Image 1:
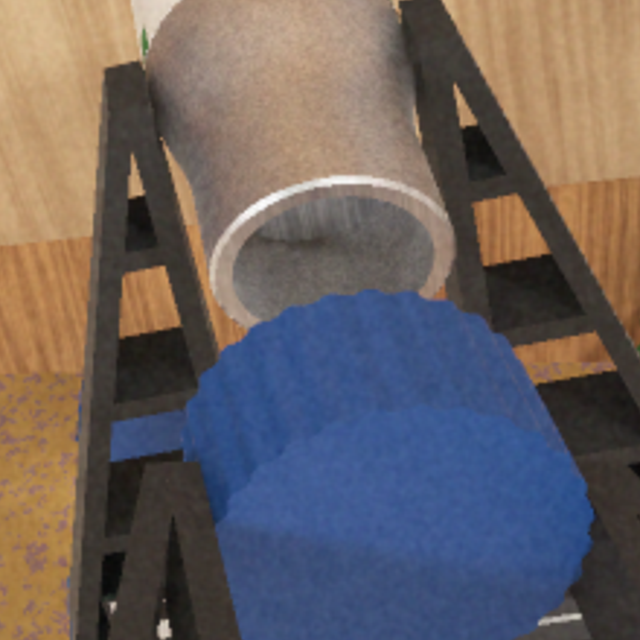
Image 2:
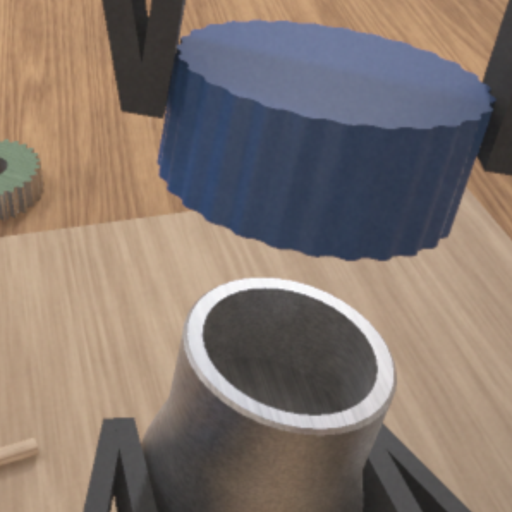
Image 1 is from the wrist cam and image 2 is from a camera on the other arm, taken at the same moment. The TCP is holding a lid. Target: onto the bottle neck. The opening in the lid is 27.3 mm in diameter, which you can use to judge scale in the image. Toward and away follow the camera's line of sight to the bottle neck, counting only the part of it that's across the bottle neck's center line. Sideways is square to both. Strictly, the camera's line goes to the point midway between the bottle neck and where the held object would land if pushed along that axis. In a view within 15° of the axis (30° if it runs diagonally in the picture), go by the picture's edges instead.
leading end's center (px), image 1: [354, 428]
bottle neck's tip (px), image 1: [332, 268]
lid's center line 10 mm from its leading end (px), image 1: [384, 509]
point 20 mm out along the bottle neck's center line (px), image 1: [377, 421]
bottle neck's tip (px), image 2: [288, 346]
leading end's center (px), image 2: [298, 184]
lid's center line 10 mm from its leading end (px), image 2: [318, 106]
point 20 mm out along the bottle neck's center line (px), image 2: [324, 228]
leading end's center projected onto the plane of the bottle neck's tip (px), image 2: [260, 322]
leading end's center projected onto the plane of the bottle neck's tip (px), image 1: [305, 246]

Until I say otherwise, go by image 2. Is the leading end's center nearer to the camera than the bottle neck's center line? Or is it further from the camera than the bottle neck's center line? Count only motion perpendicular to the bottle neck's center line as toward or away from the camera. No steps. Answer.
further

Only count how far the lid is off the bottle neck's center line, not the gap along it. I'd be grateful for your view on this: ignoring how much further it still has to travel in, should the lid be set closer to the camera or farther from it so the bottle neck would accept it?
closer

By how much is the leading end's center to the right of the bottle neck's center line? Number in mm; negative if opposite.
-4

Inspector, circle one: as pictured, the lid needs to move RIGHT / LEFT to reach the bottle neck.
Right

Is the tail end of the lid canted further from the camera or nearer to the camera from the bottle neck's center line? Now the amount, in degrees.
further, 10°

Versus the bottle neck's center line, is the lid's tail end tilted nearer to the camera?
no

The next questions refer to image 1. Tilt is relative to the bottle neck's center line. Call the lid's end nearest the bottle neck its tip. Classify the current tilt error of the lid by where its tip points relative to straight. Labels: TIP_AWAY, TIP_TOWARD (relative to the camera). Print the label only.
TIP_AWAY

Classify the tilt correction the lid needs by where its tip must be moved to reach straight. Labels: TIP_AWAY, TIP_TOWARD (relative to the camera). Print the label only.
TIP_TOWARD
